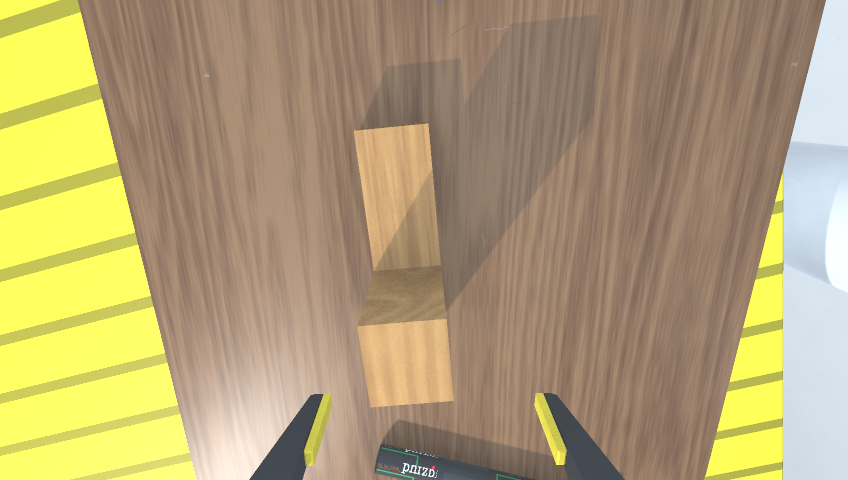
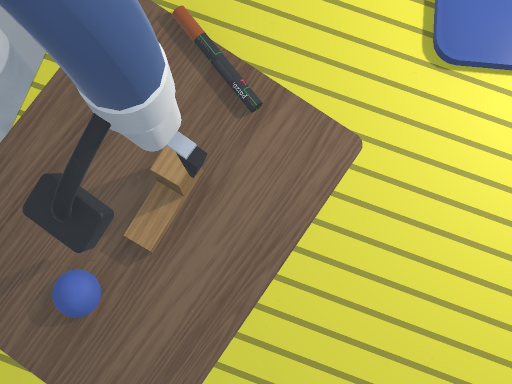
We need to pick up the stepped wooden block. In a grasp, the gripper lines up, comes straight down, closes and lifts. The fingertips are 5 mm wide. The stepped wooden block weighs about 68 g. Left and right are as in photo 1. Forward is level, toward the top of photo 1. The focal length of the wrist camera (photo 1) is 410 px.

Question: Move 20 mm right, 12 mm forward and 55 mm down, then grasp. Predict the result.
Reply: A finger hits the stepped wooden block on the way in.
